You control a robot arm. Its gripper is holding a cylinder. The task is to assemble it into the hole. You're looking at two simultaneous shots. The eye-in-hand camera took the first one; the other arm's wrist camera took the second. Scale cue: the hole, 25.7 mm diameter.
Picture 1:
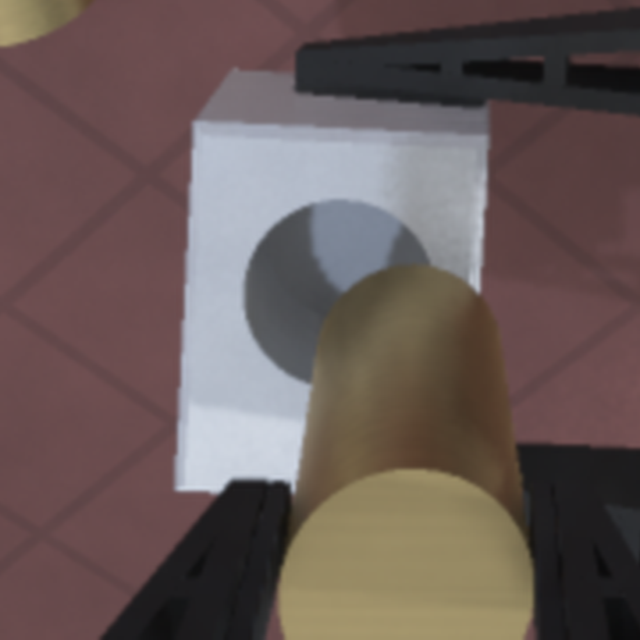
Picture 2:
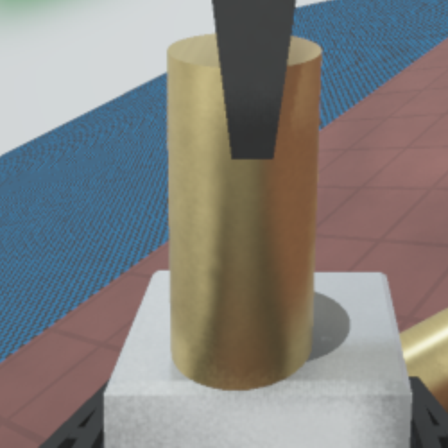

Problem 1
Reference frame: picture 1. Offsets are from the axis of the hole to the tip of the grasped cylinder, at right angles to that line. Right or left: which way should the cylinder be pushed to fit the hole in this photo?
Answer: It should be pushed to the left.
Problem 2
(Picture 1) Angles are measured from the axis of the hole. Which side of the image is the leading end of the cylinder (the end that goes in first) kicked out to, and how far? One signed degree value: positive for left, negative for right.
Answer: 3°
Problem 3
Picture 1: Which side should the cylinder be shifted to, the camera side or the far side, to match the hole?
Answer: The camera side, 5.6 mm.
